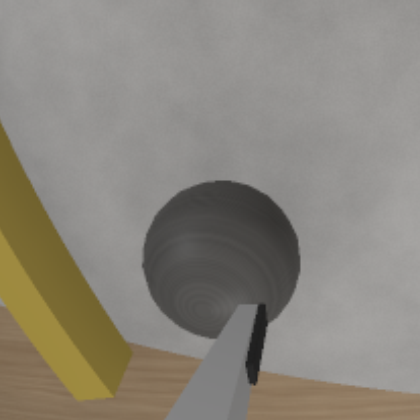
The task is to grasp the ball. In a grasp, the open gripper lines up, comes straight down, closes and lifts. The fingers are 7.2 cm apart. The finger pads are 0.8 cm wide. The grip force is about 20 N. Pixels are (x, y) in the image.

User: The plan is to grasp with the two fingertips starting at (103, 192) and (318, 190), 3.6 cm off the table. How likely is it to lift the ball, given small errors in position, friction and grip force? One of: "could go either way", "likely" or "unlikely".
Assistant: unlikely
